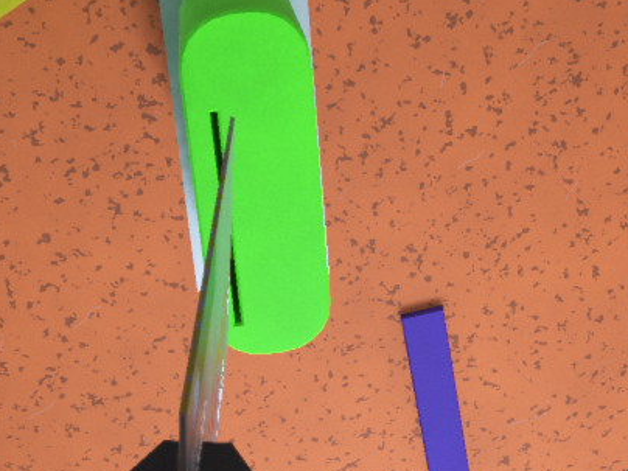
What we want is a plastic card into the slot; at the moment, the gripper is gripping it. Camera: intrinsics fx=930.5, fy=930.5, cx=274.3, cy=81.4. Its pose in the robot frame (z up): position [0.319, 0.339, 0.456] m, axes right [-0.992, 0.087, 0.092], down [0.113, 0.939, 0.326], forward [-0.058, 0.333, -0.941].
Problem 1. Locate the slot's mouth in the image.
[226, 222]

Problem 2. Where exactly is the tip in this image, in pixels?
[228, 239]

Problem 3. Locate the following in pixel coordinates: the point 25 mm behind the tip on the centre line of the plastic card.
[219, 308]

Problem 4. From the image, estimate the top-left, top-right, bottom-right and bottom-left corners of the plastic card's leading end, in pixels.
[230, 123], [234, 123], [227, 345], [223, 345]

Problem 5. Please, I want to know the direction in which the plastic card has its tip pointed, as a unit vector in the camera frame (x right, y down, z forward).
[0.02, -0.34, 0.94]

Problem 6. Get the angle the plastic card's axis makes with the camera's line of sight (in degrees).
29

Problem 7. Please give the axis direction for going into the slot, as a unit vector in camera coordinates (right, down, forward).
[-0.09, -0.33, 0.94]

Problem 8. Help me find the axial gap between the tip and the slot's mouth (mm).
23.0

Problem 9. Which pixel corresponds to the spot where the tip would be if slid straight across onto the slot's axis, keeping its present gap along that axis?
[231, 274]

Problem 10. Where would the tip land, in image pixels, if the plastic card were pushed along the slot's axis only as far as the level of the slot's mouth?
[224, 190]

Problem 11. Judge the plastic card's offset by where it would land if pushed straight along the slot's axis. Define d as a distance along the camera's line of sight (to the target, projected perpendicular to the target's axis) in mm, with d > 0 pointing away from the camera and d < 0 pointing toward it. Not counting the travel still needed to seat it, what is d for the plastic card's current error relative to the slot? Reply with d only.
-8.2

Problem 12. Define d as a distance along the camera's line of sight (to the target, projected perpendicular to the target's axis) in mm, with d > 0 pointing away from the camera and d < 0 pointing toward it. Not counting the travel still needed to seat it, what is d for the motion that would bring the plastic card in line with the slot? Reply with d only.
8.2

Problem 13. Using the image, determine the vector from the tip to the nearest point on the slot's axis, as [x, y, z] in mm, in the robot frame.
[0.4, 8.2, 0.0]

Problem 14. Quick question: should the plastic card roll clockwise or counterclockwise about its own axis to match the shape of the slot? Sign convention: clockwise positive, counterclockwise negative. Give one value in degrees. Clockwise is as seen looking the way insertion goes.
-8

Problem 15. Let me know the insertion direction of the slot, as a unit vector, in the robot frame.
[0.00, 0.00, -1.00]

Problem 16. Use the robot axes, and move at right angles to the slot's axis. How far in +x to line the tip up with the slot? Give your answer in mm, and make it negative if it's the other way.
0.4

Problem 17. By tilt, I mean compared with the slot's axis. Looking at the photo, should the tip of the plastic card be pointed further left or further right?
It should be pointed further left.

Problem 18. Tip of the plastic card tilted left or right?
Right

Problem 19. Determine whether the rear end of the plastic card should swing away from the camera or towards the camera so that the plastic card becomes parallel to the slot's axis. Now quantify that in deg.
0°

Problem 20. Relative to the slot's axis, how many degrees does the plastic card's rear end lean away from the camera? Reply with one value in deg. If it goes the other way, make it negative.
0
